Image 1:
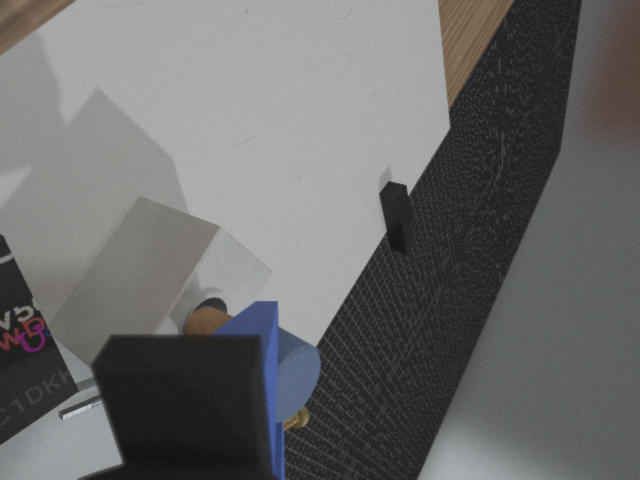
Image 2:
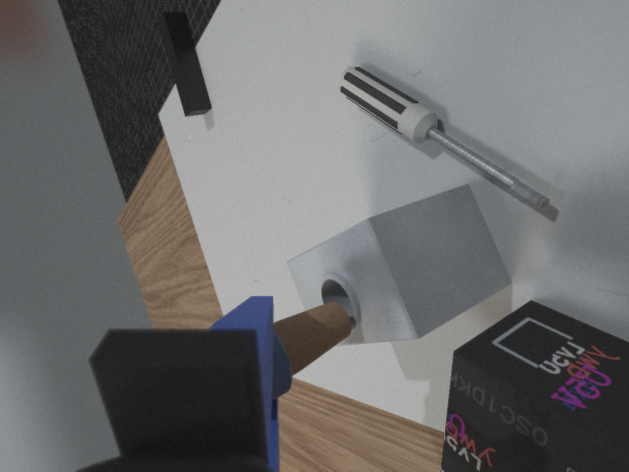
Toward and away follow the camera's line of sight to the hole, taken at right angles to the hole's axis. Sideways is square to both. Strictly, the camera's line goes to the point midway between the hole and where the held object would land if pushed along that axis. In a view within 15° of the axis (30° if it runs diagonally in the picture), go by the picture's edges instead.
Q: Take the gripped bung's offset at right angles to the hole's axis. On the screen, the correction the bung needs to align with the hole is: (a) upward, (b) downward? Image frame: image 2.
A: (a) upward
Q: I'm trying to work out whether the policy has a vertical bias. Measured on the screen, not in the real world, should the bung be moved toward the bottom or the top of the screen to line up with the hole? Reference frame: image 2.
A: Top
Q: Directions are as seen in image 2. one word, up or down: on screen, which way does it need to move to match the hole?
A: up
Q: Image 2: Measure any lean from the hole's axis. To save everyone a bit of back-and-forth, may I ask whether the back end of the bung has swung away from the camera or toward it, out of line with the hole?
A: Toward
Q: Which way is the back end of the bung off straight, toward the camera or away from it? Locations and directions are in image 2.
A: Toward the camera, by 2°.
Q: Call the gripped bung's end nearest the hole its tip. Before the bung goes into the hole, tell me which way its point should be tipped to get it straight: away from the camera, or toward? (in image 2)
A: Toward
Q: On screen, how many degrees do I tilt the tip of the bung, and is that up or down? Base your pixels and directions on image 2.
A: 2°, down
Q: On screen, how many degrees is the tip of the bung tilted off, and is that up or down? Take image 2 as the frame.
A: 2°, up
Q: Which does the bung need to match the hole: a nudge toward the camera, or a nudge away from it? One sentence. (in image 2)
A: It needs a nudge away from the camera.
